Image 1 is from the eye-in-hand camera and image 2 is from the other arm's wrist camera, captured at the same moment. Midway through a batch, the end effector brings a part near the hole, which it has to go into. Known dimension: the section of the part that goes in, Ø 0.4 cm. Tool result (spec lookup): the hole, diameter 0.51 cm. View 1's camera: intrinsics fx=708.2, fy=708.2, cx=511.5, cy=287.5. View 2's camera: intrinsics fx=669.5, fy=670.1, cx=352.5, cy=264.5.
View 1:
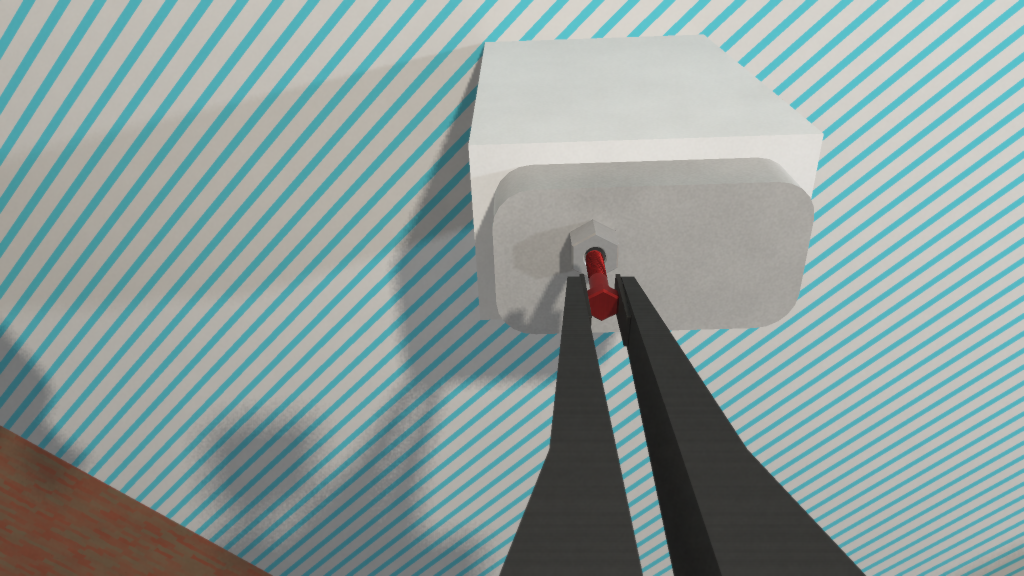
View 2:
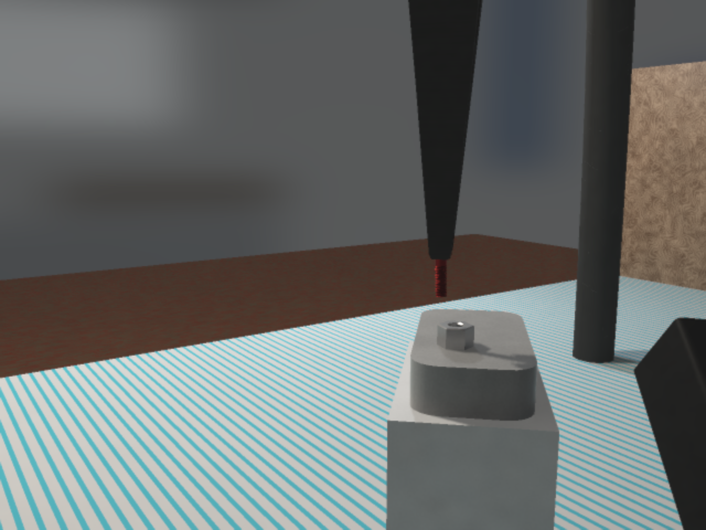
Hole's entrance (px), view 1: x=595, y=257
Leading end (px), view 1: x=594, y=258
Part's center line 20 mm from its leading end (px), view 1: x=602, y=303
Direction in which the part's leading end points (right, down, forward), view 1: [0.02, -0.48, 0.88]
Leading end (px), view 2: x=441, y=296
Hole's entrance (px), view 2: x=455, y=324
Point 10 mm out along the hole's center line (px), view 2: x=456, y=296
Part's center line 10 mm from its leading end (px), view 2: x=441, y=267
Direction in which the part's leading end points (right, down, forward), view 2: [0.03, 0.98, 0.19]
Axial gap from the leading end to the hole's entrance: 10 mm
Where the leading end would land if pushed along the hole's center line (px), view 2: x=440, y=325
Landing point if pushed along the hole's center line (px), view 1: x=589, y=237
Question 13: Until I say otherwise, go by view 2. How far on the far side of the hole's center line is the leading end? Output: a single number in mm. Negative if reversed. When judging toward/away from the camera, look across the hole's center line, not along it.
-1
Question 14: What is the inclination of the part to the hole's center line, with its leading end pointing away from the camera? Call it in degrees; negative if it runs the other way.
1
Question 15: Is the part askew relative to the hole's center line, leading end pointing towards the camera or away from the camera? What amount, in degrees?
Away, 1°
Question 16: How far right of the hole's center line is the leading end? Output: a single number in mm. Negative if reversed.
-5
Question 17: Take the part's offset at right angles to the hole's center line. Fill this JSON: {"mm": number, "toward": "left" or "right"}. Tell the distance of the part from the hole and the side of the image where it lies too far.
{"mm": 5, "toward": "left"}
